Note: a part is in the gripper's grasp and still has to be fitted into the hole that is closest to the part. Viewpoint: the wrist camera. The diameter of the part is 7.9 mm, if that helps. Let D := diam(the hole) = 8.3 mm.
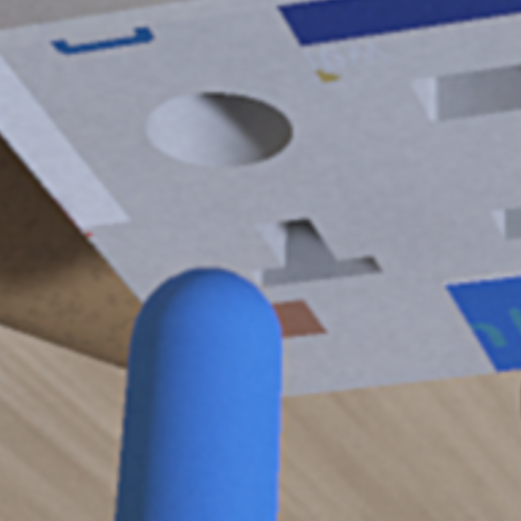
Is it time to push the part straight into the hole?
Yes. It's lined up and straight, so slide it straight in.
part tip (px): [210, 275]
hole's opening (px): [219, 130]
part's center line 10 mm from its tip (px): [198, 471]
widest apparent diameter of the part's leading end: 68 px
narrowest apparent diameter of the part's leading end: 30 px
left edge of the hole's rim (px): [145, 126]
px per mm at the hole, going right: 17.9

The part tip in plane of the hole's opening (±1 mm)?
no
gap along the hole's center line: 8.4 mm
